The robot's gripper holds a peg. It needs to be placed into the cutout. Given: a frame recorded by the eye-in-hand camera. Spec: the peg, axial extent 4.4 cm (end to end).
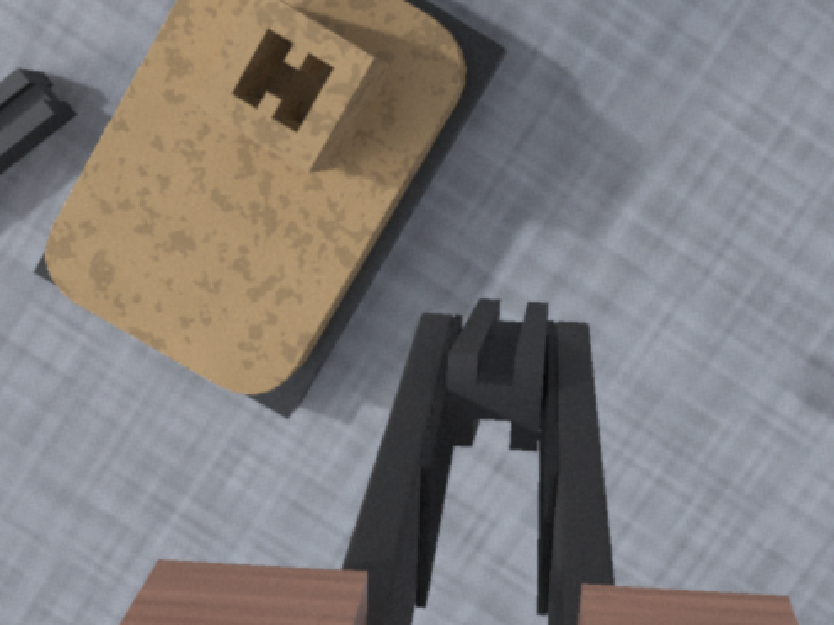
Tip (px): (512, 334)
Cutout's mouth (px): (282, 80)
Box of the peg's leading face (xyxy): [475, 298, 548, 370]
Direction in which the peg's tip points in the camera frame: [0.02, -0.10, 0.99]
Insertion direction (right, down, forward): [0.00, -0.11, 0.99]
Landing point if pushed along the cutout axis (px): (514, 322)
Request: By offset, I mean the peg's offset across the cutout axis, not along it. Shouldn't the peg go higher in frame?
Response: Yes
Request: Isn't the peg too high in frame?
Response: No
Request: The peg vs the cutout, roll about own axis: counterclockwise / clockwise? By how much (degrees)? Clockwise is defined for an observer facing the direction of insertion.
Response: Counterclockwise, 27 degrees
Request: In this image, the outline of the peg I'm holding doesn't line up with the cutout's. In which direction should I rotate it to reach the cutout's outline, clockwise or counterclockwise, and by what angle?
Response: Clockwise, 27°.
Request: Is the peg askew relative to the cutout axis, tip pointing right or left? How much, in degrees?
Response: Right, 1 degree
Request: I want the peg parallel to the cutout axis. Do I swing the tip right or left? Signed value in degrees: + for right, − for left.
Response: -1
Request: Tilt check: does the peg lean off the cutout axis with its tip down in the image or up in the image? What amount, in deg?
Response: Down, 1 degree
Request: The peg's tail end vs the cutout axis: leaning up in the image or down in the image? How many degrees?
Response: Up, 1 degree
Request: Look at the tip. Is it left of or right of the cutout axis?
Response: Right
